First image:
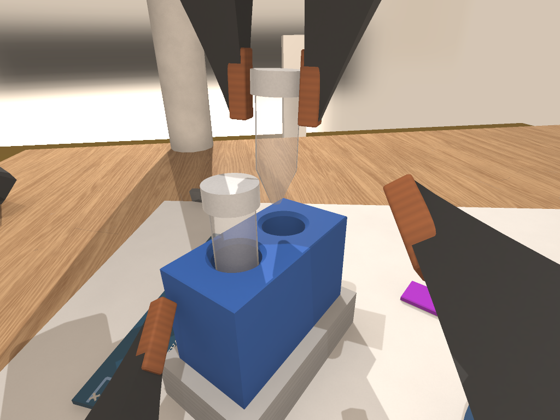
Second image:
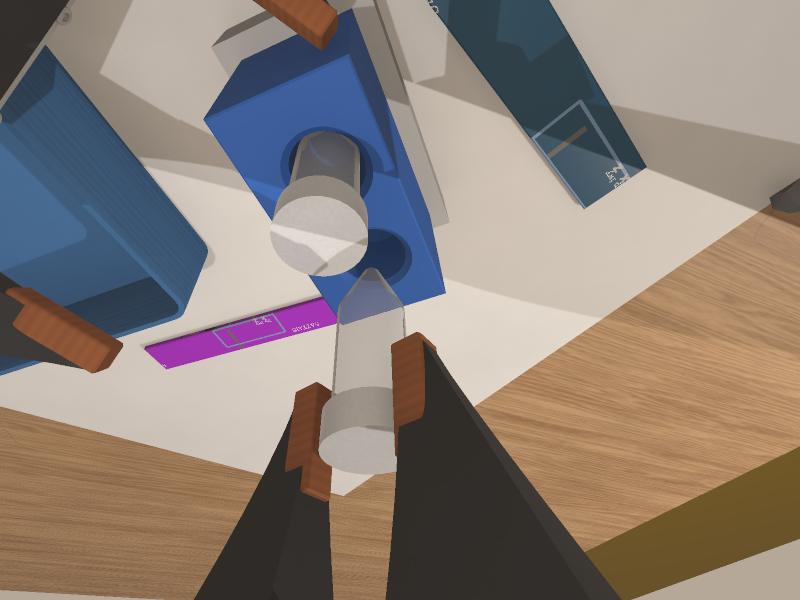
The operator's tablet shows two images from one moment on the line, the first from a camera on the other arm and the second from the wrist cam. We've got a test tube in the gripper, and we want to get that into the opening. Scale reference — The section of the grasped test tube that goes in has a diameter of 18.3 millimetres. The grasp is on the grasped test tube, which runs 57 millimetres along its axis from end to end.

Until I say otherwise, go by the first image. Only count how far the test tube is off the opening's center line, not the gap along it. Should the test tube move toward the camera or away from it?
away
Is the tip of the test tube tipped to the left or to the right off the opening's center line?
Left
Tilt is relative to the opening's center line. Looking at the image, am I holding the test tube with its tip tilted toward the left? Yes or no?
Yes
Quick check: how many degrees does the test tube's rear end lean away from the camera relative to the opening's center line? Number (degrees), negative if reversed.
0.0
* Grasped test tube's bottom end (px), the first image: [275, 202]
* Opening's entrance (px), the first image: [283, 222]
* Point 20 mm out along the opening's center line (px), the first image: [283, 184]
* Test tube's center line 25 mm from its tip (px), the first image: [276, 149]
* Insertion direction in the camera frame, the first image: [0.01, 0.89, 0.45]
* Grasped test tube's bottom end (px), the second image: [371, 273]
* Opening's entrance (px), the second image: [373, 260]
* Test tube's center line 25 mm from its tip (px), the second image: [371, 337]
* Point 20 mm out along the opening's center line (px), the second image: [374, 302]
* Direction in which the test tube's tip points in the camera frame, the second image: [-0.03, -0.71, 0.70]
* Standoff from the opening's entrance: 12.3 mm
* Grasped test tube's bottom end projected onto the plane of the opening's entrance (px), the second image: [370, 248]
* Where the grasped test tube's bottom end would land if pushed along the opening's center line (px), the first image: [276, 225]
